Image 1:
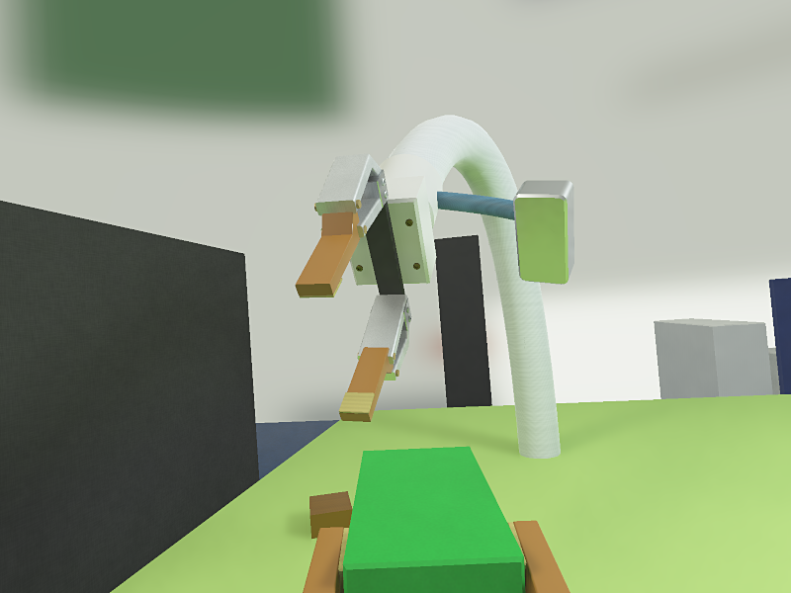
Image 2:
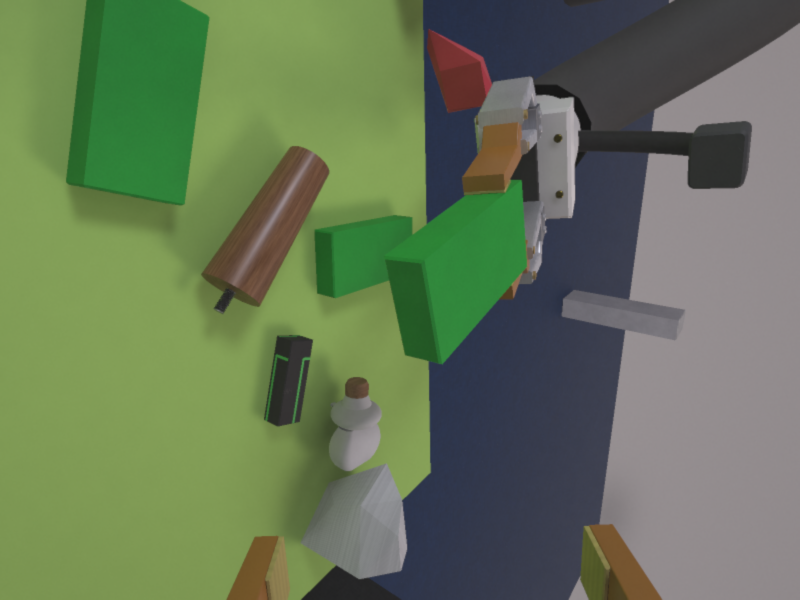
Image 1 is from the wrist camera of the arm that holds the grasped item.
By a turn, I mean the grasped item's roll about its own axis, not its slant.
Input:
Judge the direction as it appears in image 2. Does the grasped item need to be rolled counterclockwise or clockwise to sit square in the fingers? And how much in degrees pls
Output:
0 deg

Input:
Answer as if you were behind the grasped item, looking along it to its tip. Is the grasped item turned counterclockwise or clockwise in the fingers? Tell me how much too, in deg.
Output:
0 deg
